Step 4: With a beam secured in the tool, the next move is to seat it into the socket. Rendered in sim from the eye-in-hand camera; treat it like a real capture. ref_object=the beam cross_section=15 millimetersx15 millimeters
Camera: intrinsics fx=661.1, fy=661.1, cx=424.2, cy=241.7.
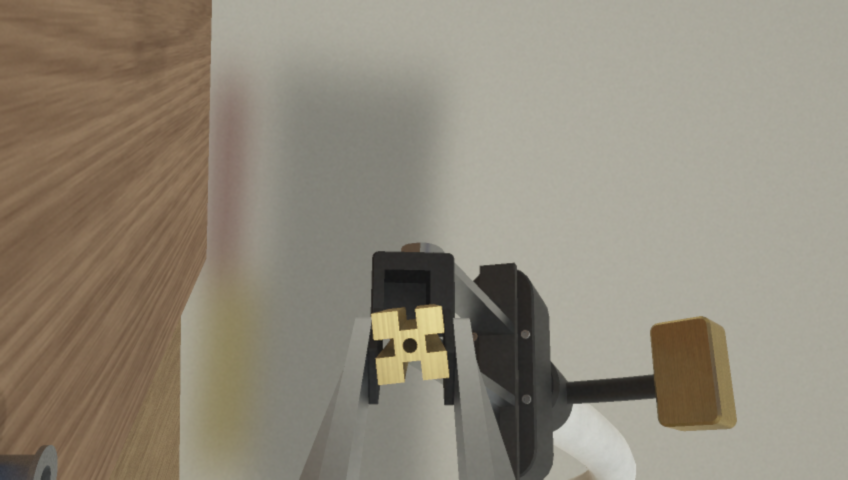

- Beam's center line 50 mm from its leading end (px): (411, 337)
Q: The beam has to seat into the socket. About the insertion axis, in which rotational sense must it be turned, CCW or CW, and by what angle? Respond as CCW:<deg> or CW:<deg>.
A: CW:7
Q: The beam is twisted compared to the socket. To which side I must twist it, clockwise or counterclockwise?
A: Clockwise
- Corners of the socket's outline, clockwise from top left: (384, 269), (430, 270), (430, 316), (383, 315)
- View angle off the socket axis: 13 degrees
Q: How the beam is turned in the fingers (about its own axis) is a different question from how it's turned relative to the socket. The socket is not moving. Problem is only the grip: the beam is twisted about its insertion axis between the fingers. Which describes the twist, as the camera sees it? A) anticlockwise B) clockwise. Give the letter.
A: A
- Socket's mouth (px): (407, 292)
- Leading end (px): (413, 329)
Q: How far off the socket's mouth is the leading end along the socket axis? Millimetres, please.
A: Unclear when looking along the axis: roughly 0 to 24 mm. A side view would help.
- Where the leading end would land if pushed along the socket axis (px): (413, 330)
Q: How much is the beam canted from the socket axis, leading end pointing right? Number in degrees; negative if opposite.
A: 4
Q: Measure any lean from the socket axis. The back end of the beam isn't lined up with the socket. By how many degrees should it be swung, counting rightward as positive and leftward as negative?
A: +4°
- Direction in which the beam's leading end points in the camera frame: [-0.01, 0.09, 1.00]
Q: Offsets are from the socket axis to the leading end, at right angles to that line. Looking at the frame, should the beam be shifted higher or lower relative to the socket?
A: Higher
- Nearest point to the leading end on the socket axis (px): (407, 290)
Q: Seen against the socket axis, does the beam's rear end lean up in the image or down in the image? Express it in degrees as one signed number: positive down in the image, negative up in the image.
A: 12
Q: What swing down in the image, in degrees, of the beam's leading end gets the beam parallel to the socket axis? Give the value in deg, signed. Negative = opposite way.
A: 12
